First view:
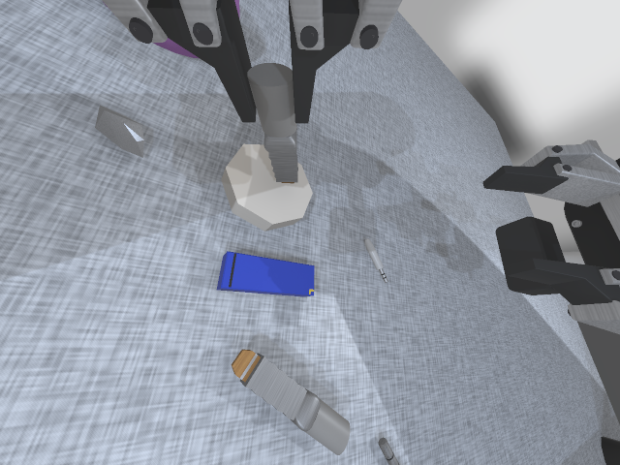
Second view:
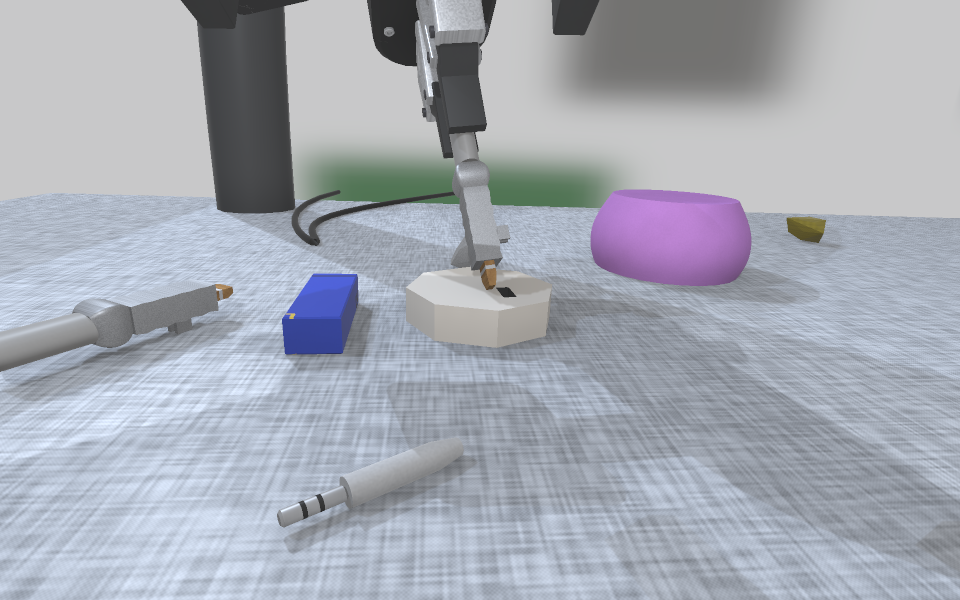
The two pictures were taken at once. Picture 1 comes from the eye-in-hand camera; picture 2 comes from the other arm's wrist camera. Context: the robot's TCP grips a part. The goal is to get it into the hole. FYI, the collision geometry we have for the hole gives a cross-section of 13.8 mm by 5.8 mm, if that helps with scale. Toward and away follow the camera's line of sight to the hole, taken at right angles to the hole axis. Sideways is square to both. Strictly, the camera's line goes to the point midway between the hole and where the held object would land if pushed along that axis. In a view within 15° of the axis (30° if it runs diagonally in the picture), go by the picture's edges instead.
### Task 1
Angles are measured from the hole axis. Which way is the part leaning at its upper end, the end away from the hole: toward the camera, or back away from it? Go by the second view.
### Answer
Back away from it
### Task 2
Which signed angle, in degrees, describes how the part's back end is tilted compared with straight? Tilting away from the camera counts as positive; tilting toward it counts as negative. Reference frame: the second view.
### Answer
+28°
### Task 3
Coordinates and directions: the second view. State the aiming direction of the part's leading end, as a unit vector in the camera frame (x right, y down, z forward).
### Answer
[0.18, 0.97, -0.17]
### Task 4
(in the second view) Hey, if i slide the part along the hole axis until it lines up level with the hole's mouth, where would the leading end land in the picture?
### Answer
(490, 292)
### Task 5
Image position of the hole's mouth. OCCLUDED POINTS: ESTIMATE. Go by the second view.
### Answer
(505, 292)
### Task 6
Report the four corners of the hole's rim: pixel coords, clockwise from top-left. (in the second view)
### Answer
(495, 287), (508, 287), (517, 297), (503, 297)
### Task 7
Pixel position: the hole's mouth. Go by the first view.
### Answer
(286, 175)
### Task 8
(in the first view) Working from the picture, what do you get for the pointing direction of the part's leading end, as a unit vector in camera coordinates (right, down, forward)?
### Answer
[-0.02, 0.23, 0.97]
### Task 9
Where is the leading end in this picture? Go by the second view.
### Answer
(491, 287)
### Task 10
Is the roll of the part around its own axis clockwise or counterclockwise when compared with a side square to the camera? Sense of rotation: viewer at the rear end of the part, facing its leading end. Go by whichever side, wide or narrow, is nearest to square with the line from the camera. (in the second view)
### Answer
counterclockwise
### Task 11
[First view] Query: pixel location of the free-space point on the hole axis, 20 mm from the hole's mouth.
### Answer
(299, 159)
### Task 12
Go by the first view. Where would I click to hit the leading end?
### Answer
(288, 181)
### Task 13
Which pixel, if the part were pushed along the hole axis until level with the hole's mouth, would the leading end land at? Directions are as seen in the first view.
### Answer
(287, 183)
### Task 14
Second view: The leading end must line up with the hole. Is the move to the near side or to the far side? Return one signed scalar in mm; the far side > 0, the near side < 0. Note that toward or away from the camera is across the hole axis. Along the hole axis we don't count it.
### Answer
2.1
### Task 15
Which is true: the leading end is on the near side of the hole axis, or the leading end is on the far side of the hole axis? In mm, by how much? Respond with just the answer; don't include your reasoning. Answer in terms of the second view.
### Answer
2.1 mm to the near side
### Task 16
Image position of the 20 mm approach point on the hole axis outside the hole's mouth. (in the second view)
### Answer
(508, 245)
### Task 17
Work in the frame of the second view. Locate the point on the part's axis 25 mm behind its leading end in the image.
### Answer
(480, 230)
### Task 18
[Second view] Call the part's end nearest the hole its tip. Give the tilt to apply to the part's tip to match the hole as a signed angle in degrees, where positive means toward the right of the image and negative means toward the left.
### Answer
-14°
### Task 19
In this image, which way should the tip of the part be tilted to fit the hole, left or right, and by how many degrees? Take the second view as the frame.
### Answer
Left, 14 degrees
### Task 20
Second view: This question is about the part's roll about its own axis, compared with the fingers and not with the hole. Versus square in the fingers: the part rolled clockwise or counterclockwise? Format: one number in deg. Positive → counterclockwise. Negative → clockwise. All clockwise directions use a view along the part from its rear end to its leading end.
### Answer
0
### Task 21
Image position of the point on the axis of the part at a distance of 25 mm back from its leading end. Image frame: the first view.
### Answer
(285, 162)
